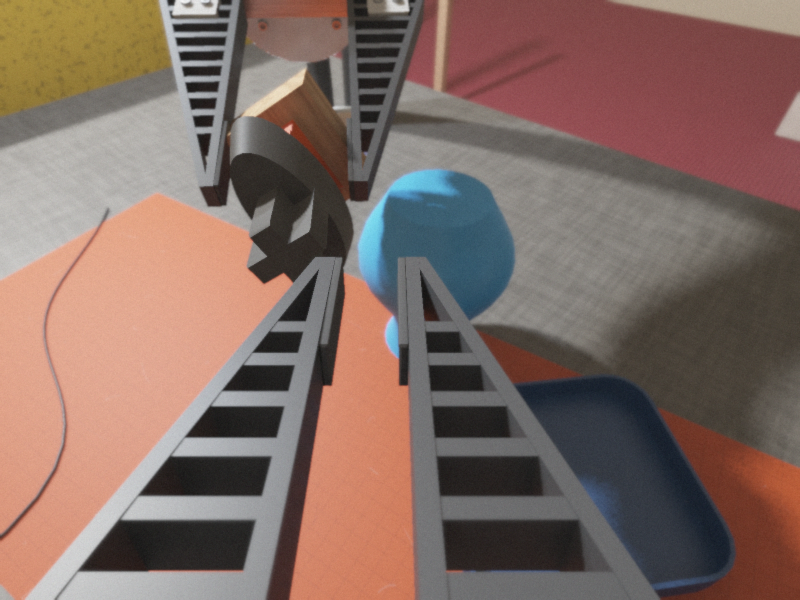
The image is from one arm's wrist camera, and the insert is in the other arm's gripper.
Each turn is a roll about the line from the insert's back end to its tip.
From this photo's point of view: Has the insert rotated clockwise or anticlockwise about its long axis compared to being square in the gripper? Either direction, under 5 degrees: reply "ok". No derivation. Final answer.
anticlockwise
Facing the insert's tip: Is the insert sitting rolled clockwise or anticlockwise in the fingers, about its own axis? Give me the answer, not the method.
anticlockwise
